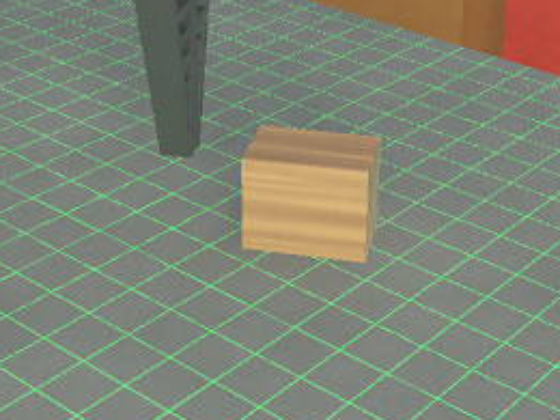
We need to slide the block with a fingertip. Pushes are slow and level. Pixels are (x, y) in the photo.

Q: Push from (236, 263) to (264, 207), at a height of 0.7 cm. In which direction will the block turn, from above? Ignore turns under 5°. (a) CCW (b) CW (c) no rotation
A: b
